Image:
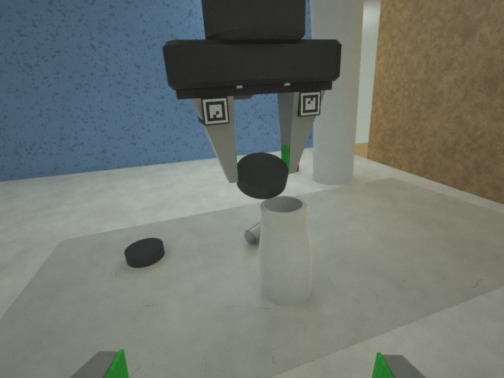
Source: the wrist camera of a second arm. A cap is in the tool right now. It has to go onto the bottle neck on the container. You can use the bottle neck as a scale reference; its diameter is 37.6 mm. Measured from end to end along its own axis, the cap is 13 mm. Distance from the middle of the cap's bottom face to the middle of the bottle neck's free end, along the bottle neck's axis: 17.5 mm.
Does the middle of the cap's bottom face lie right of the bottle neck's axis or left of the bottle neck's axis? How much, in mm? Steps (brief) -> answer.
Bottom at [261, 180], bottle neck at [283, 204]
Gap along the axis ≈ 17.5 mm
Pushed straight on, it lands at [262, 200]
Its miss has a component of 20.7 px left
Scale that way ≈ 1.21 px/mm
Offset = 20.7 / 1.21 = 17.1 mm
So: 17.1 mm left

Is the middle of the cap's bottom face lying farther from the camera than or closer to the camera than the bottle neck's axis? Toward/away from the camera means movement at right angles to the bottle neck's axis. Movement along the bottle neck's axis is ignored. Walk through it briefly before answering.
Bottom at [261, 180], bottle neck at [283, 204]
Gap along the axis ≈ 17.5 mm
Pushed straight on, it lands at [262, 200]
Its miss has a component of 4.8 px farther from the camera
Scale that way ≈ 0.47 px/mm
Offset = 4.8 / 0.47 = 10.2 mm
So: Farther

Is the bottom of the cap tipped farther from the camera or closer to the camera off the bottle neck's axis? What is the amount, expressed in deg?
27 deg farther

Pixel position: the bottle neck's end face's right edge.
[305, 203]

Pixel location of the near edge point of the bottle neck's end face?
[284, 213]

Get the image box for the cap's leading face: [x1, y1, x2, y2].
[236, 164, 286, 199]

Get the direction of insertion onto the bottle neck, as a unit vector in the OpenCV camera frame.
[0.07, 0.94, 0.34]

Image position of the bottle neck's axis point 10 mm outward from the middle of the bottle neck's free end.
[282, 192]

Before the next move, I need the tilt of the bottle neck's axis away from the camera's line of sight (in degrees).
66

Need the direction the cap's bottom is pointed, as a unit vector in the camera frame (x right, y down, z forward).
[-0.04, 0.68, 0.73]

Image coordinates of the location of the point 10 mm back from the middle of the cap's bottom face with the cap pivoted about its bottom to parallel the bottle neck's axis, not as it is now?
[260, 168]

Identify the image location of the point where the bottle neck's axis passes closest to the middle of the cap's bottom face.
[282, 183]
